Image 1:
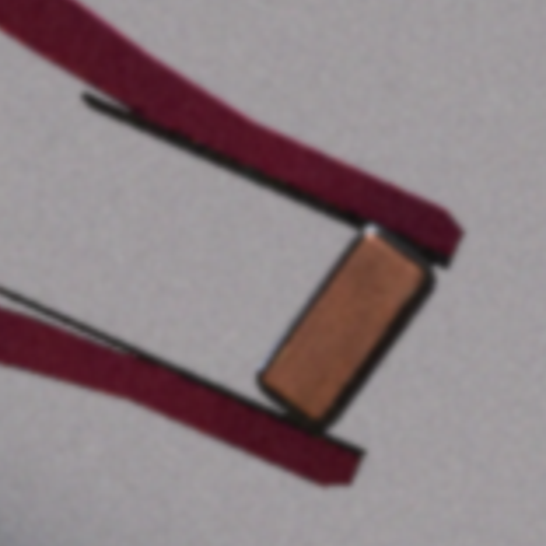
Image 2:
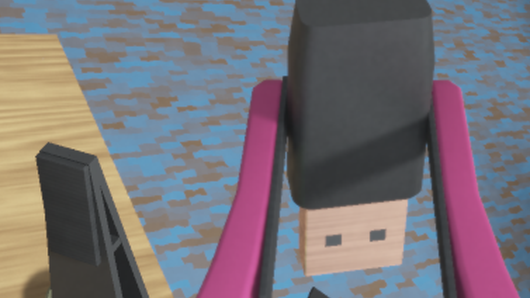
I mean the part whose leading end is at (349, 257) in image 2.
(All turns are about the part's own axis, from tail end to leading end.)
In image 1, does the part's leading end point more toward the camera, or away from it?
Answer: toward

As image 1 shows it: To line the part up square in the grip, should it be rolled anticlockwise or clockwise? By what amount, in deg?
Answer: 12 deg anticlockwise
